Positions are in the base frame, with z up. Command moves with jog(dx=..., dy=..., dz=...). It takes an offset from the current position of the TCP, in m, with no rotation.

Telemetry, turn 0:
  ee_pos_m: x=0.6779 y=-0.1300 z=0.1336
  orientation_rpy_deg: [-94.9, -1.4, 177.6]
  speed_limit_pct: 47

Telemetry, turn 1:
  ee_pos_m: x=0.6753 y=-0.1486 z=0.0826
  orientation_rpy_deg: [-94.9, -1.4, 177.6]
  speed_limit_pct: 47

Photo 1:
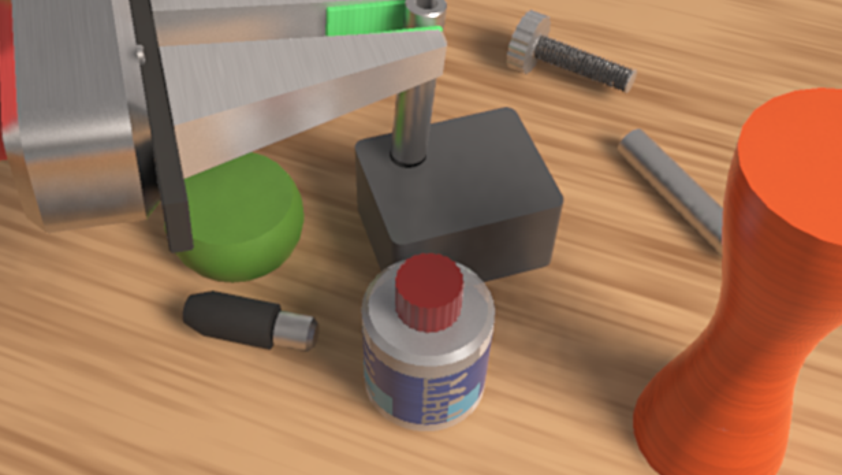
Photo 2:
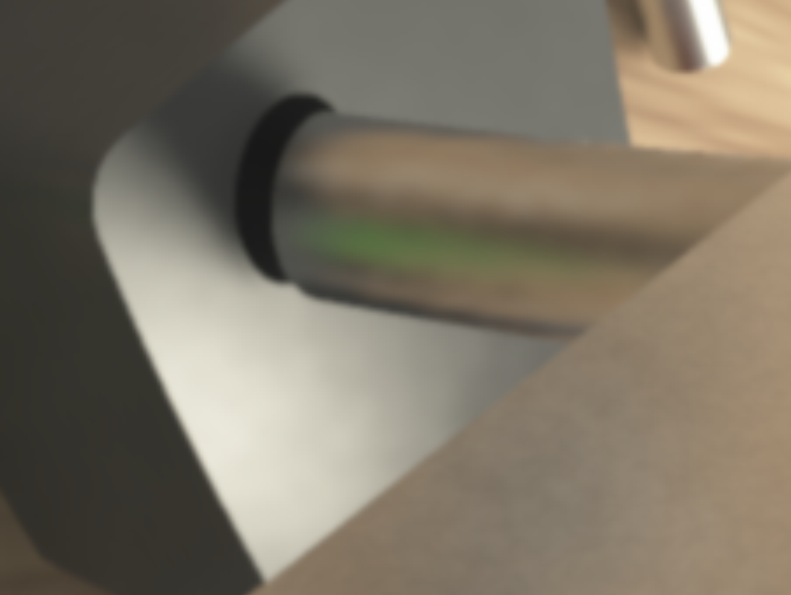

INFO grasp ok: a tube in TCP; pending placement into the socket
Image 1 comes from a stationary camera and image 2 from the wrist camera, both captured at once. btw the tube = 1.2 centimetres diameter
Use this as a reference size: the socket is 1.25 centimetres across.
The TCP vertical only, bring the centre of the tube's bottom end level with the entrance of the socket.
jog(dx=0.0000, dy=0.0000, dz=-0.0025)

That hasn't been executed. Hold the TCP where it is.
jog(dx=0.0000, dy=0.0000, dz=0.0000)

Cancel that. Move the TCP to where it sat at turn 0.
jog(dx=0.0026, dy=0.0186, dz=0.0510)

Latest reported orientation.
[-94.9, -1.4, 177.6]
